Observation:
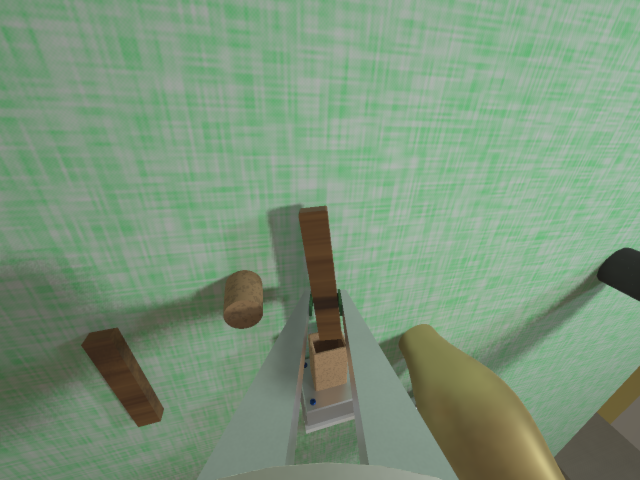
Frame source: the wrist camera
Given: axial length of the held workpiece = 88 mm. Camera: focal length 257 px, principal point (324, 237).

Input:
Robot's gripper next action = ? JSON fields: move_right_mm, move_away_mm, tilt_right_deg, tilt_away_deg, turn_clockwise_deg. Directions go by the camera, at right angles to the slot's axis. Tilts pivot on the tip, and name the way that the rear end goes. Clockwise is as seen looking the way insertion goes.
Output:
{"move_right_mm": -2.3, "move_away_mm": -0.6, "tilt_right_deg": 5, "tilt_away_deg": -3, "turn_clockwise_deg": -15}
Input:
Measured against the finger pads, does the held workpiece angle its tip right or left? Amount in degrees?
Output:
6° right
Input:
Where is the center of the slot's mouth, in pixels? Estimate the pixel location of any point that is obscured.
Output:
(327, 340)
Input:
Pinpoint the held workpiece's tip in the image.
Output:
(330, 335)
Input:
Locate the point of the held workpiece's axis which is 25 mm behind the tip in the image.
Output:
(326, 305)
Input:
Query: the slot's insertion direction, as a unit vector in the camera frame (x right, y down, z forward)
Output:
[0.02, 0.88, 0.48]
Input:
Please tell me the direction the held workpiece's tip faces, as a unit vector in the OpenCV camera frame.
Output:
[0.11, 0.89, 0.43]
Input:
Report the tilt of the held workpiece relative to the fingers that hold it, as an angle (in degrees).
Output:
76
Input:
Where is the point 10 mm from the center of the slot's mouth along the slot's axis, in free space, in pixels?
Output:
(327, 329)
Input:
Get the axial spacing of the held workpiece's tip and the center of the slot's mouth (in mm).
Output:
4.2
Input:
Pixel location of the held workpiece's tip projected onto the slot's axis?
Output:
(327, 336)
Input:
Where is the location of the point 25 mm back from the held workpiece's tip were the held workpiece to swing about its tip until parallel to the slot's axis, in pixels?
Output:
(330, 306)
